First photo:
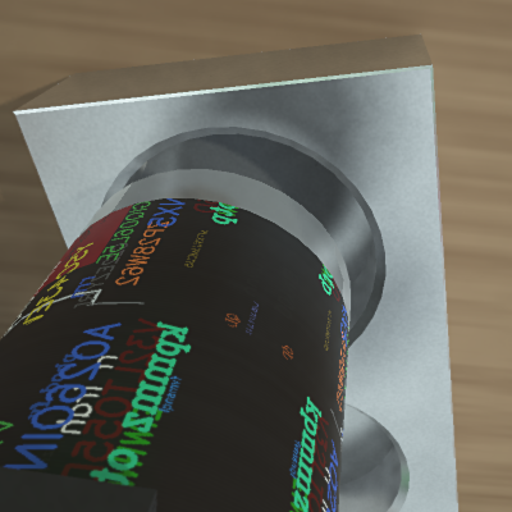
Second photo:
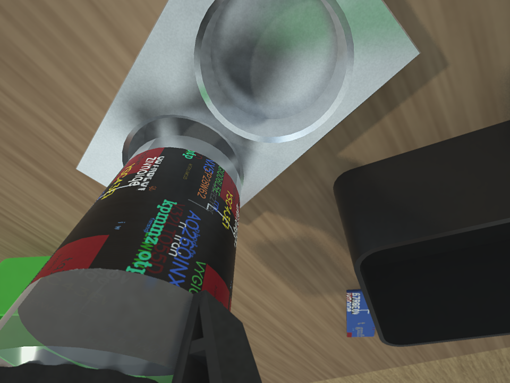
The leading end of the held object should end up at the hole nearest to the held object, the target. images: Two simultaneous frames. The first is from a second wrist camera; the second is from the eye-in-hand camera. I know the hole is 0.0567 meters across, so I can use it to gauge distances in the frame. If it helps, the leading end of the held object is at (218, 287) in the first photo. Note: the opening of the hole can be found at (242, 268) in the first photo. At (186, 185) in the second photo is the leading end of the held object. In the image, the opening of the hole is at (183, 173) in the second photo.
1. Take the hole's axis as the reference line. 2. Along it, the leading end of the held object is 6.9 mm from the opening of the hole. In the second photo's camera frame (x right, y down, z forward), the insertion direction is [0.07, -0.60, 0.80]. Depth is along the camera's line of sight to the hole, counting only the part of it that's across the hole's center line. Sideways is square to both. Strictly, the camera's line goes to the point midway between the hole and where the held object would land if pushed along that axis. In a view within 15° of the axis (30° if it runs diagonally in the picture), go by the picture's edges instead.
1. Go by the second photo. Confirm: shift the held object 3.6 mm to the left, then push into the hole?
No. Swing the held object's rear end 3.3° away from the viewer, pivoting on its leading end. Then make that move, and slide it straight in.
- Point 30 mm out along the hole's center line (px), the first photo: (213, 353)
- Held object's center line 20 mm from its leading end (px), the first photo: (196, 351)
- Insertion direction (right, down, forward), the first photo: [-0.01, -0.52, 0.85]
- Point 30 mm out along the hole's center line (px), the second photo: (163, 213)
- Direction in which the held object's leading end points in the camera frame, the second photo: [0.01, -0.57, 0.82]
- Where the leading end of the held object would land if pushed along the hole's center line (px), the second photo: (189, 177)
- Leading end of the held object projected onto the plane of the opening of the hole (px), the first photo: (225, 270)
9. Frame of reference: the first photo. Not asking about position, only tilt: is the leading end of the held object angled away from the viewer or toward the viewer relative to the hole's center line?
Toward
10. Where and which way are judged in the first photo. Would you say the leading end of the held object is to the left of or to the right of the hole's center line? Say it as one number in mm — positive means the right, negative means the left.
-3.2
